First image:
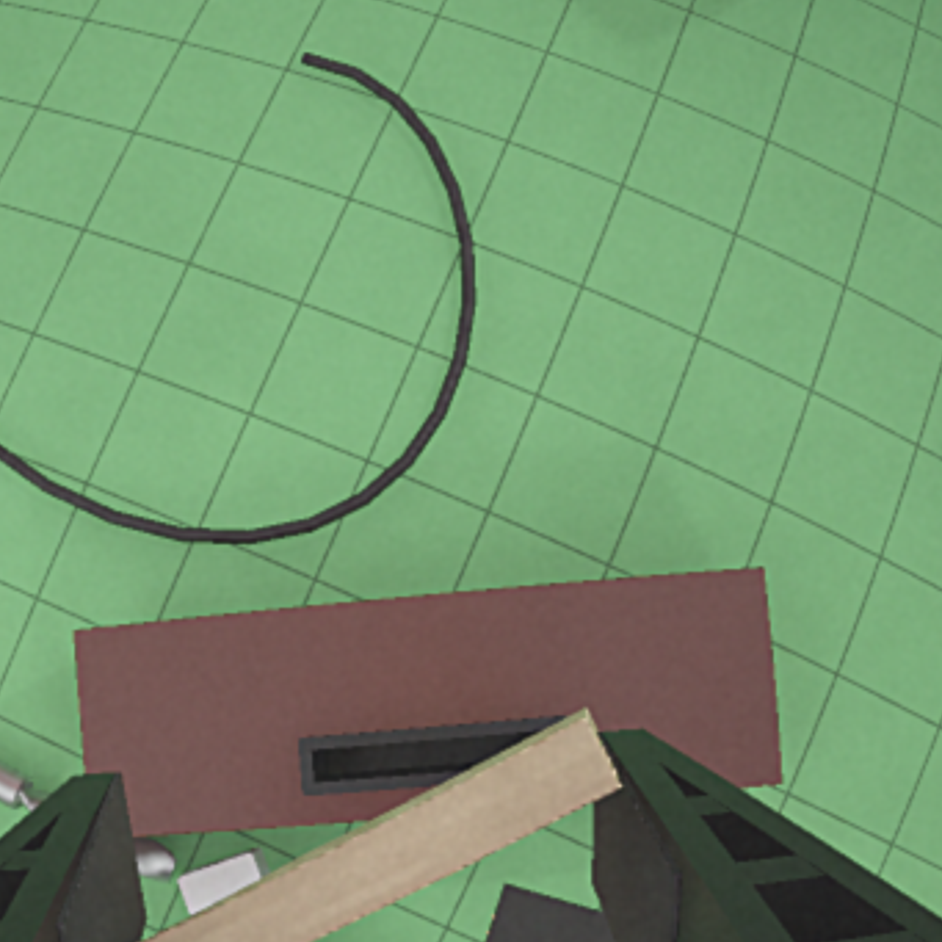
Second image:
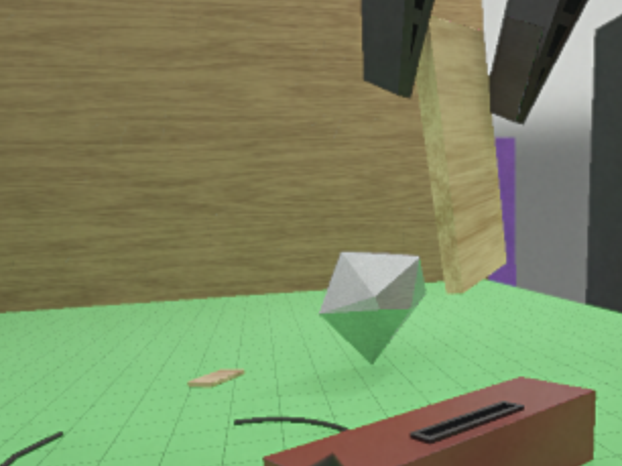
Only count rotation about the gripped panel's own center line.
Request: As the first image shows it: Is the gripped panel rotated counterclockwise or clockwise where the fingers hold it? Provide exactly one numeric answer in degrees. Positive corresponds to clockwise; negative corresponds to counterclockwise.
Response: -23
